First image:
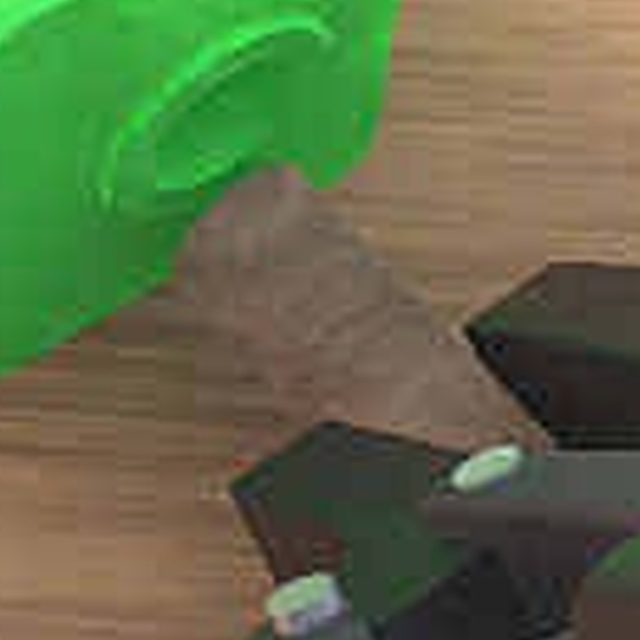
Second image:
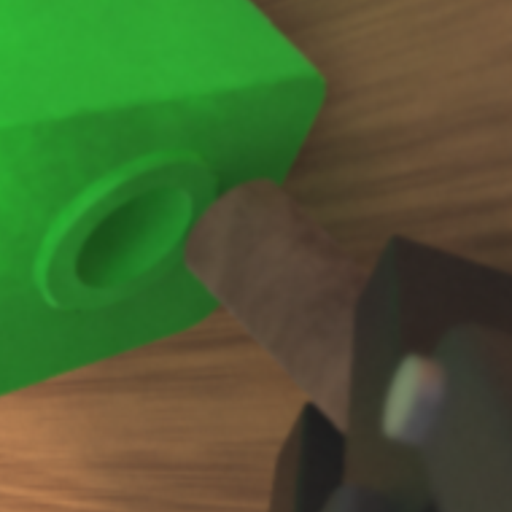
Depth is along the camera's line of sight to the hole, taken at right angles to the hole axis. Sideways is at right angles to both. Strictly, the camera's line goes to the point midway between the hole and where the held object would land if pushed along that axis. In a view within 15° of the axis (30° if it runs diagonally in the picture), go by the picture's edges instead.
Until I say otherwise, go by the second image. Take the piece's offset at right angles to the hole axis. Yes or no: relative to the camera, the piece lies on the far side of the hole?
Yes
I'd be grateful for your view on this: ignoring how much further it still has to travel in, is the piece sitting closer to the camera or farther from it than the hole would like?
farther
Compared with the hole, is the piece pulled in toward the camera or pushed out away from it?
Pushed out
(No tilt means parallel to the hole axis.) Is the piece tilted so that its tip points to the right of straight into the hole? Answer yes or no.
no
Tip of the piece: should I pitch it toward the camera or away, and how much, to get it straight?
Toward, 2°
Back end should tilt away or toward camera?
away
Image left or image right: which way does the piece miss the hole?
Image right
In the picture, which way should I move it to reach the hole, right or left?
left
